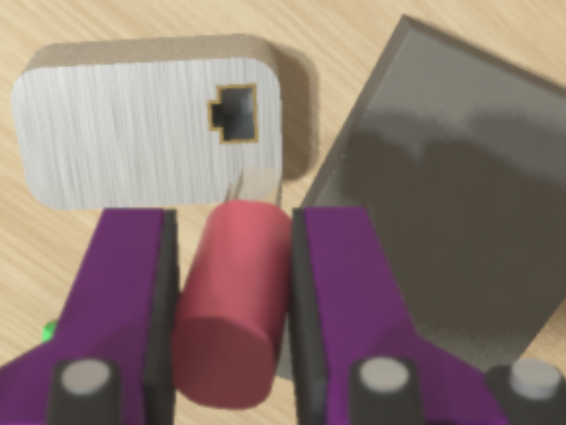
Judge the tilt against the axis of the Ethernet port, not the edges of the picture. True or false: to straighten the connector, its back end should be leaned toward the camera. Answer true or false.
true
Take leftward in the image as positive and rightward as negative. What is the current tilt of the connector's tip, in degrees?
-9°
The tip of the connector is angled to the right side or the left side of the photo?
It is angled to the right side.
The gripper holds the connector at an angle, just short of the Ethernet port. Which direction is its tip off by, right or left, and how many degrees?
Right, 9 degrees
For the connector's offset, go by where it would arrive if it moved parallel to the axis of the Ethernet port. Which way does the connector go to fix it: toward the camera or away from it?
Away from the camera, 2.7 mm.
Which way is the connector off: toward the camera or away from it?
Toward the camera, 2.7 mm.
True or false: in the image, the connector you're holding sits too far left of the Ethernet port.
False
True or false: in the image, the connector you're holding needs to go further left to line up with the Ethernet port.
True
